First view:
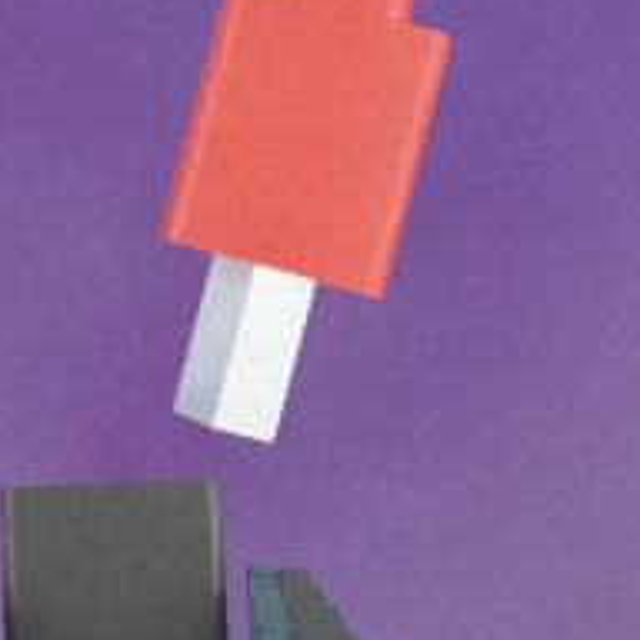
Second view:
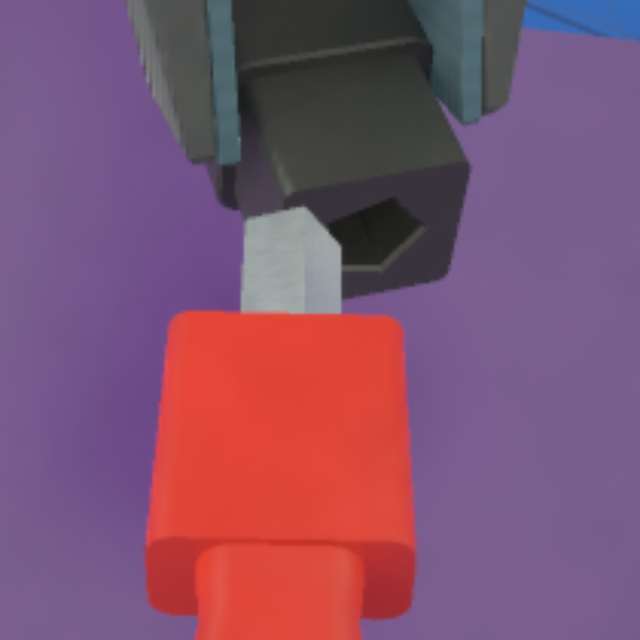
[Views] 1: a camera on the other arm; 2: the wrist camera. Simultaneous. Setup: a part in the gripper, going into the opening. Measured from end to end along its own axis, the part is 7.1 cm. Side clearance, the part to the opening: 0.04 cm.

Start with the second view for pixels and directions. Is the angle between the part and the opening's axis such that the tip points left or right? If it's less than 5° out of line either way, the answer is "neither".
right

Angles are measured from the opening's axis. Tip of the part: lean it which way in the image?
Left

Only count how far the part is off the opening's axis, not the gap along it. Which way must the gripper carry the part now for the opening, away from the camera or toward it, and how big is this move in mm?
Away from the camera, 8.0 mm.

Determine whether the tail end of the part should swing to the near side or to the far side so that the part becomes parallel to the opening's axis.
far side

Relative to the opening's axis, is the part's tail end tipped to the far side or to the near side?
near side

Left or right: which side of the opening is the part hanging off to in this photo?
left

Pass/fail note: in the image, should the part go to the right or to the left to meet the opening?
To the right
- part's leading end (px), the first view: x=226, y=426
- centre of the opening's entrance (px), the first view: x=109, y=484
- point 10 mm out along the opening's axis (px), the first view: x=104, y=341
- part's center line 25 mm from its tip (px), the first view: x=321, y=71
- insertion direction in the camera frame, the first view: [0.04, 0.98, -0.20]
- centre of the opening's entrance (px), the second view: x=370, y=238
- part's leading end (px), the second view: x=288, y=242
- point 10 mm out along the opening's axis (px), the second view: x=413, y=339
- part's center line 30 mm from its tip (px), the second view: x=280, y=590
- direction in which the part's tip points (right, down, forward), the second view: [0.01, -0.64, 0.77]
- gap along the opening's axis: 3.4 mm
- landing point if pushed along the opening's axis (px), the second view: x=275, y=207
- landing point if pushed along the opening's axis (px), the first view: x=228, y=478

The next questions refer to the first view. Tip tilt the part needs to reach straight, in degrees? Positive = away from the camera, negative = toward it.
-8.2°

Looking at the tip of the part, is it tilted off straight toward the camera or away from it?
Away

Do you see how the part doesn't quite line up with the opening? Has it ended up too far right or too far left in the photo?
It's ended up too far right.

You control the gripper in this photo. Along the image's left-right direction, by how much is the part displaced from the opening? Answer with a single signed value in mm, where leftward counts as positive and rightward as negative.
-8.2 mm
